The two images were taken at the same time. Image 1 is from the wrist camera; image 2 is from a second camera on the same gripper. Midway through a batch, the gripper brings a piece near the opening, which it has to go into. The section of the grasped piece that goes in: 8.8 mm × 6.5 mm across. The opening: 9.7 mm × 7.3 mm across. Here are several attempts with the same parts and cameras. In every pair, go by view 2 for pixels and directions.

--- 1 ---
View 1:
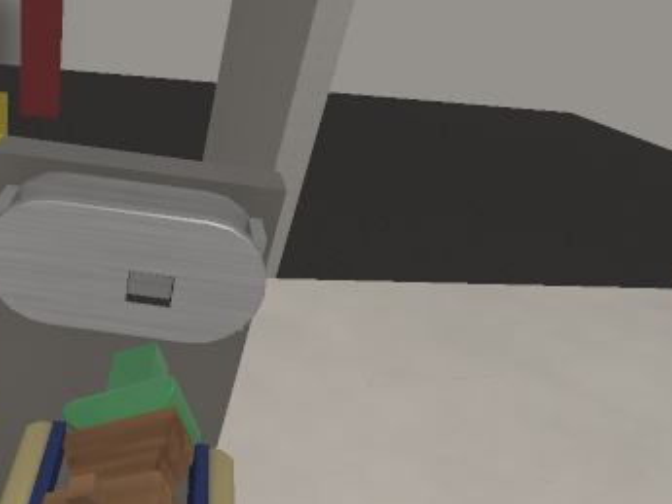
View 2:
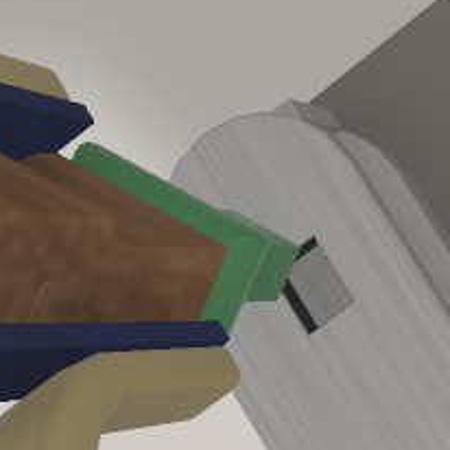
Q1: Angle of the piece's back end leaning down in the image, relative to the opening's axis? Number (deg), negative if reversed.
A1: 1
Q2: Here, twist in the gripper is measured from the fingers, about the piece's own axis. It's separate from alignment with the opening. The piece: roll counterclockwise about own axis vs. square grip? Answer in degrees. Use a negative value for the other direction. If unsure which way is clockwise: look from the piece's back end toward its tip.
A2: 29
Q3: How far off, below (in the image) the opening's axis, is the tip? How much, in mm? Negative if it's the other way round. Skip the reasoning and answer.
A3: -3
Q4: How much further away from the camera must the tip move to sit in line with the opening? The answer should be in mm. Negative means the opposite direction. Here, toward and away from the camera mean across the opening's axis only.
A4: 4
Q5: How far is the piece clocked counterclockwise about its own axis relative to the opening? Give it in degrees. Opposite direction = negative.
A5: 29
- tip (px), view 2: [258, 255]

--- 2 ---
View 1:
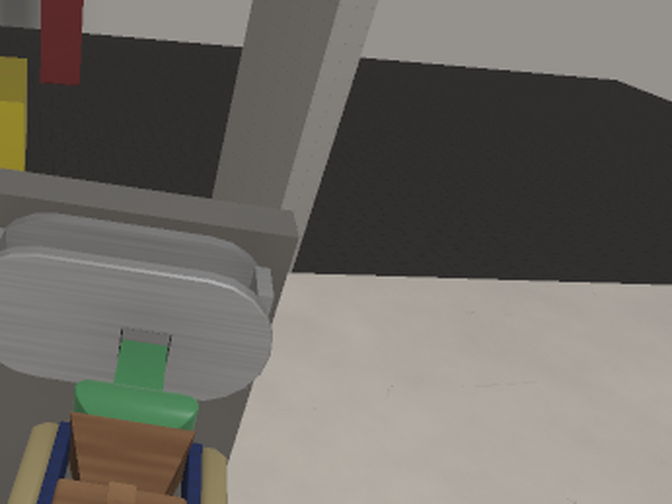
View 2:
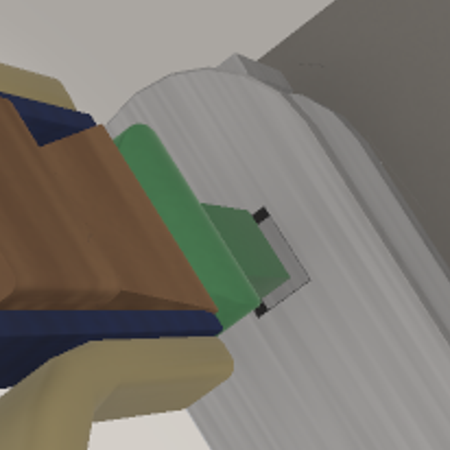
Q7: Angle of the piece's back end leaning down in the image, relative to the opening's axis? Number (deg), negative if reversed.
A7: 0
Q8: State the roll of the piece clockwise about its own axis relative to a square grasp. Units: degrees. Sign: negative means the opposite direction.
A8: 0
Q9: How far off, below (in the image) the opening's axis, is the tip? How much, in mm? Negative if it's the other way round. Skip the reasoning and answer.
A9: 0
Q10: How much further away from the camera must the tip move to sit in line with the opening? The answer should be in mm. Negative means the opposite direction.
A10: 0
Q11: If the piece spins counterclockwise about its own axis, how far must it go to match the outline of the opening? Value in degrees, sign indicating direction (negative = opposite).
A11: 0
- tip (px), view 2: [248, 261]

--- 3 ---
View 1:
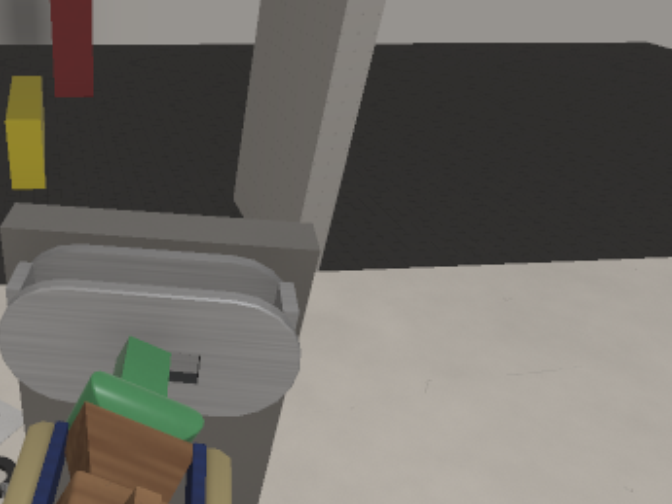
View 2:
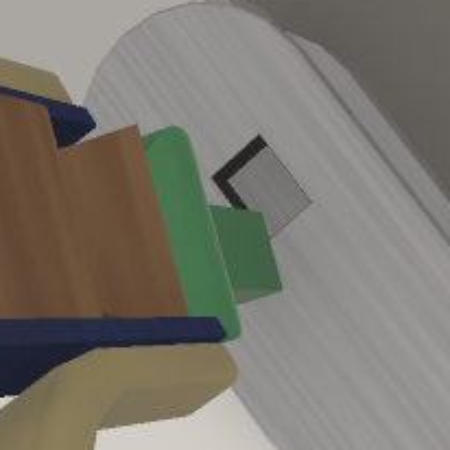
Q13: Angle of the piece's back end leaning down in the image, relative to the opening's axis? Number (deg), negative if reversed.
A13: 0
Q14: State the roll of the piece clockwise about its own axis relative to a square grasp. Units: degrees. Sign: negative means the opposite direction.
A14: 18
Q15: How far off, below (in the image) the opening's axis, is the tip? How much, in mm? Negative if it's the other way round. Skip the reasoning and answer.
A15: 8
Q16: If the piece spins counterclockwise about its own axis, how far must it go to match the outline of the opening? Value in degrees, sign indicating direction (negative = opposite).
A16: 23
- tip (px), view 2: [248, 260]

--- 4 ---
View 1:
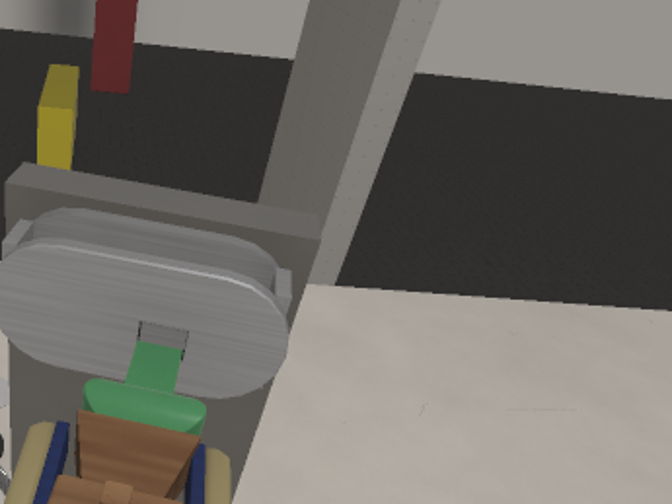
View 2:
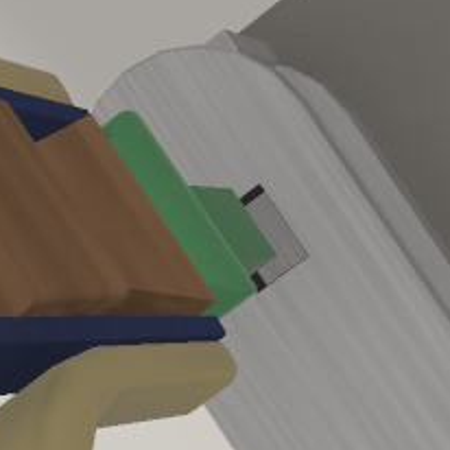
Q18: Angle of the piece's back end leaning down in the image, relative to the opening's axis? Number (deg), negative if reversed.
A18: 0
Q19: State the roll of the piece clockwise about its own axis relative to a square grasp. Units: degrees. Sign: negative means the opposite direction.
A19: 0
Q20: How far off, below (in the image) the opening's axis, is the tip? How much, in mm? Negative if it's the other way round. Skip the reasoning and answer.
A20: 0
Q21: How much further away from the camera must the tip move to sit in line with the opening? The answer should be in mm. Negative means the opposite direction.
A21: 0
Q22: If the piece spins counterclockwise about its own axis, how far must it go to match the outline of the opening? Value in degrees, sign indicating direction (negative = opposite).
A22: 0
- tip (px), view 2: [233, 239]

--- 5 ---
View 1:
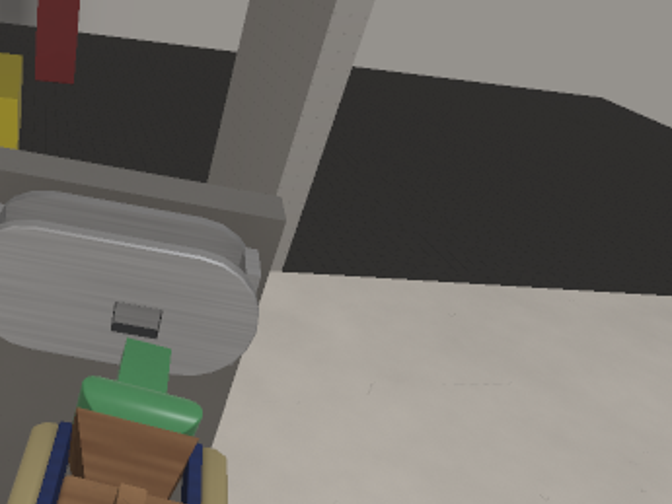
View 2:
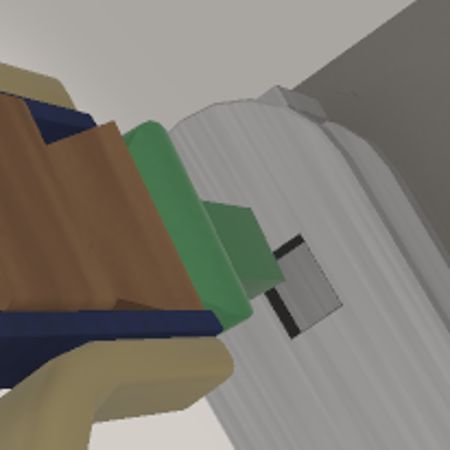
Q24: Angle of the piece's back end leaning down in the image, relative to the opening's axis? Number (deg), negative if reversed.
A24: 0
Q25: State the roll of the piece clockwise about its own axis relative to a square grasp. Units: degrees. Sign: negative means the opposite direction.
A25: 7
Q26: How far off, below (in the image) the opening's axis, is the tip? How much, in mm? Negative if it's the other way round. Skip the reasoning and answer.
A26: -3
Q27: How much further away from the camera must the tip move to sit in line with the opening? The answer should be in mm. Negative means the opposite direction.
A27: -1
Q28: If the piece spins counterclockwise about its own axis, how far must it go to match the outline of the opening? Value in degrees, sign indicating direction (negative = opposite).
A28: 5
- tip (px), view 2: [245, 258]

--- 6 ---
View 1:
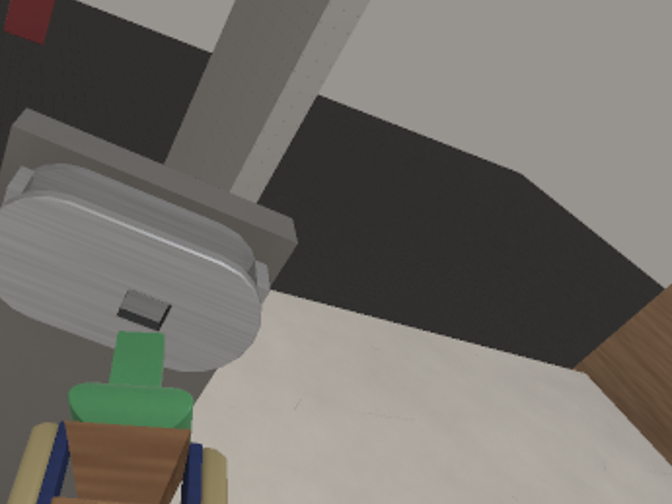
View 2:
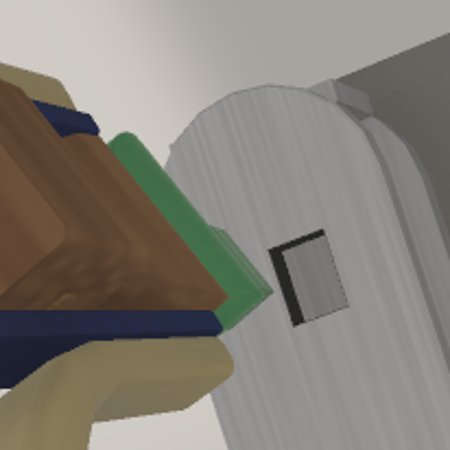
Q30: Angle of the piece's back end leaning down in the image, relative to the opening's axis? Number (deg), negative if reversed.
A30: -5
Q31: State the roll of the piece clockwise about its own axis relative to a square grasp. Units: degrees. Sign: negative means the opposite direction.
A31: -7
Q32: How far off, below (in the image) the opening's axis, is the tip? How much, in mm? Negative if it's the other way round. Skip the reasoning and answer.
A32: 1
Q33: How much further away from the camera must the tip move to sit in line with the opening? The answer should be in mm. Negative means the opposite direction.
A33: -2
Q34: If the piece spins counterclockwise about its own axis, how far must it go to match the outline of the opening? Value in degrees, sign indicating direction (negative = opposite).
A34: -22
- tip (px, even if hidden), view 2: [229, 280]
